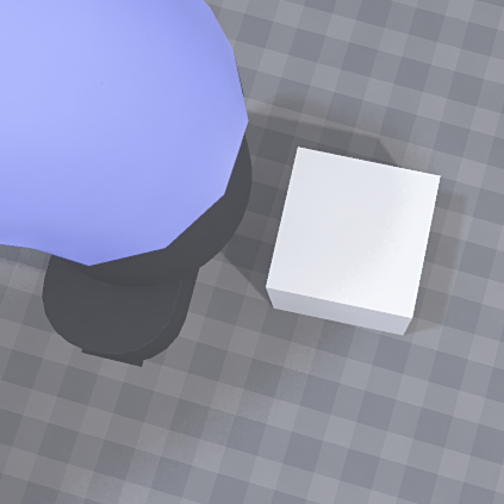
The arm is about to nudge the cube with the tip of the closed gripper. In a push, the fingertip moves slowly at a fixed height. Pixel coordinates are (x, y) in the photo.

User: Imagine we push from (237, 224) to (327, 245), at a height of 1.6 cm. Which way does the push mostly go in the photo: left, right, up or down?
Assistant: right

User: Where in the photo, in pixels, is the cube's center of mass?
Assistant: (352, 245)

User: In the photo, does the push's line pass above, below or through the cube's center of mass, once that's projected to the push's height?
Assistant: Through it

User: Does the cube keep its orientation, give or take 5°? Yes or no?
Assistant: Yes
